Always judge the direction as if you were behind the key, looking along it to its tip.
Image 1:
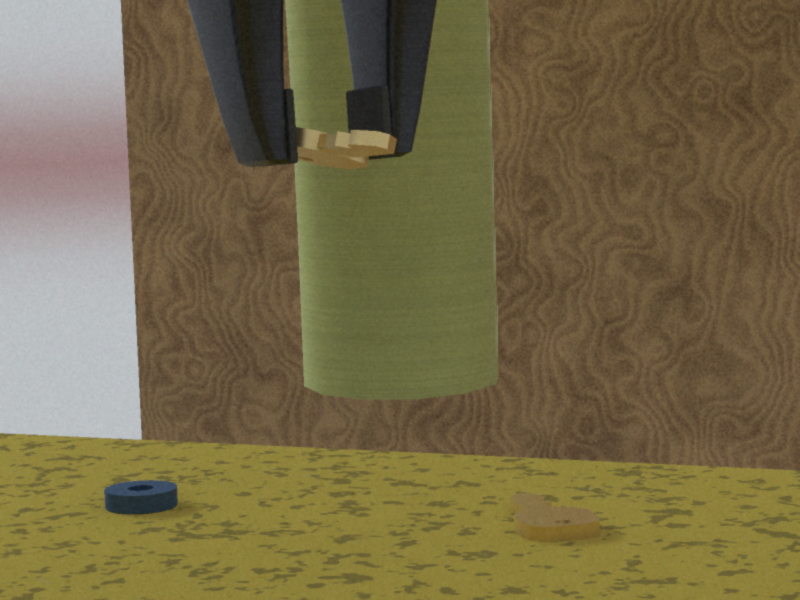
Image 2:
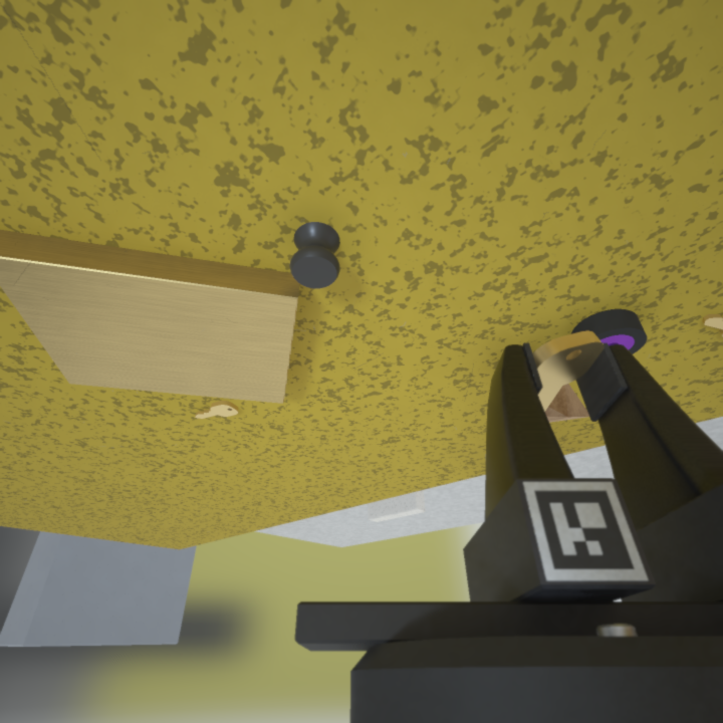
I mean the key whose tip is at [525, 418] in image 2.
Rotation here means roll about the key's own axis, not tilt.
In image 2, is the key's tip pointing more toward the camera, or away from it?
Away
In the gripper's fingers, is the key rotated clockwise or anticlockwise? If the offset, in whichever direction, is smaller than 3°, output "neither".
Anticlockwise
